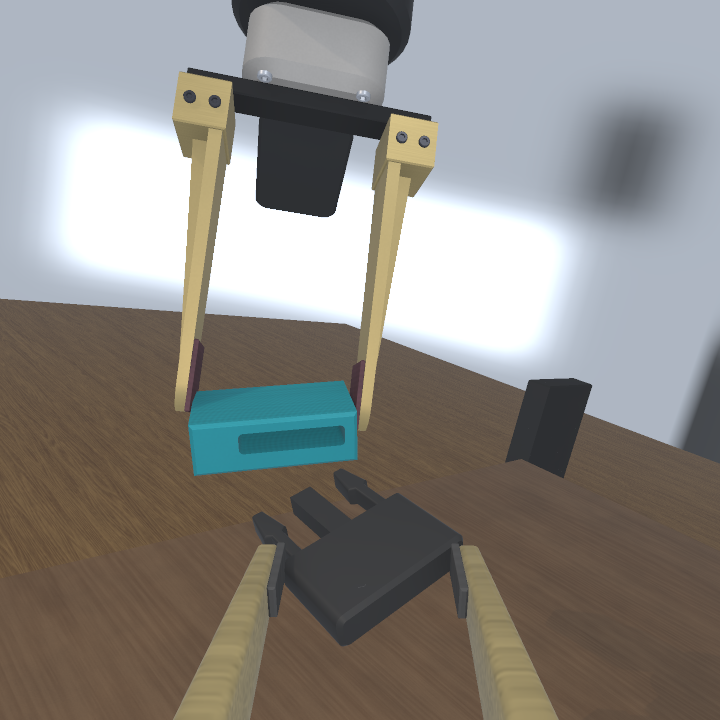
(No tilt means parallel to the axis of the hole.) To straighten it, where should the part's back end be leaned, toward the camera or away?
It should be leaned toward the camera.

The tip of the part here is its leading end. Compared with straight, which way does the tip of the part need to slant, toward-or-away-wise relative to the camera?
Away from the camera

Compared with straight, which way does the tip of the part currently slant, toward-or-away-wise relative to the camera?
Toward the camera

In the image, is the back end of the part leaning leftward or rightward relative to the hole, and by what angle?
Rightward, 26°

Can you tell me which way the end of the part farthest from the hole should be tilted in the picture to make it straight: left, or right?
Left

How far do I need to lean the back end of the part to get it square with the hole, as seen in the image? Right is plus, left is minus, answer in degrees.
-26°

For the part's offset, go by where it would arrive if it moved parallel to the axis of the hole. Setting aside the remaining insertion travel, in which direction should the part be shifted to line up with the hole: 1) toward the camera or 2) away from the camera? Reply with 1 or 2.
1

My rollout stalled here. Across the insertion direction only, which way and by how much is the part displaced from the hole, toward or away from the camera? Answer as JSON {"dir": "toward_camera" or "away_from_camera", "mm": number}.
{"dir": "away_from_camera", "mm": 3.0}

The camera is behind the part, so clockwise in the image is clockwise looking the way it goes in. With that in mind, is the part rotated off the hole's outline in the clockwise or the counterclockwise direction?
It's rotated off in the counterclockwise direction.

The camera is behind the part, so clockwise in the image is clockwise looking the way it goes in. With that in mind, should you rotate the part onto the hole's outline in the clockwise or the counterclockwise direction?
Rotate it in the clockwise direction.

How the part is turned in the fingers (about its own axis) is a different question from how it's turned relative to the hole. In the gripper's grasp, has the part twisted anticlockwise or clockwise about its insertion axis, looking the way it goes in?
Anticlockwise
